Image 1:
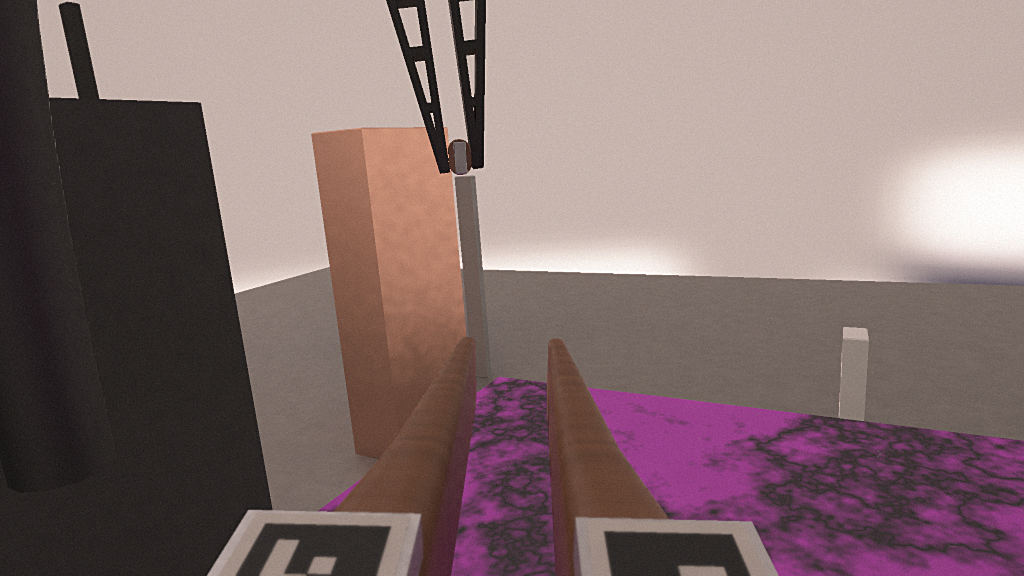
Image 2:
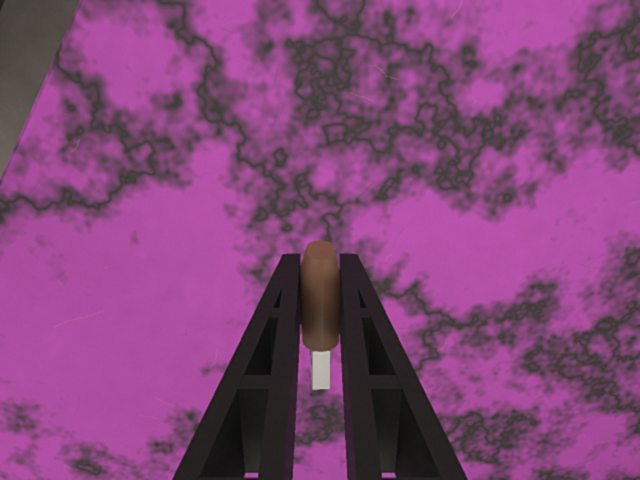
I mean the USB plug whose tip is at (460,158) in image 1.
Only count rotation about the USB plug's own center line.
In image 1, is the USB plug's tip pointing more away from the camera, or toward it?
toward
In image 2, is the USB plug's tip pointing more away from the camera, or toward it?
away
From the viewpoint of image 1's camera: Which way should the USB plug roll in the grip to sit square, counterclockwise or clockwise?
counterclockwise
